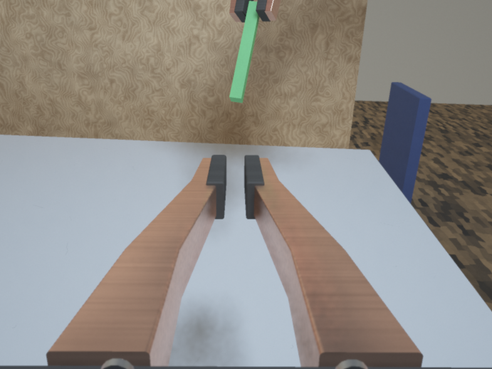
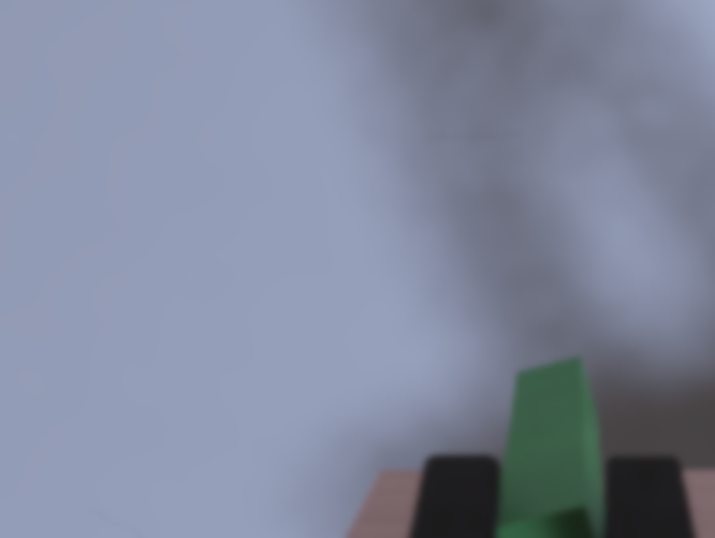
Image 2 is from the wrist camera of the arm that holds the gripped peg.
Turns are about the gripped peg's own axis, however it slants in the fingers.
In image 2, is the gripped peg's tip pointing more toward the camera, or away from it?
away

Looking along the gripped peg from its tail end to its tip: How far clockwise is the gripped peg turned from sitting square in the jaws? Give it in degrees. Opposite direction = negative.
-15

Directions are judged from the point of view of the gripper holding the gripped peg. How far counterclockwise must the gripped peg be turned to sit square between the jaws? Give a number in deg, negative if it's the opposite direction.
-15

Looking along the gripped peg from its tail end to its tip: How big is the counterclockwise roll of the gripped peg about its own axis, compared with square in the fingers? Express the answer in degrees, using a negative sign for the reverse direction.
15

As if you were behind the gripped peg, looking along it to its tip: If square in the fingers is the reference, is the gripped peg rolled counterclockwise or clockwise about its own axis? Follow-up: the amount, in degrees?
counterclockwise, 15°
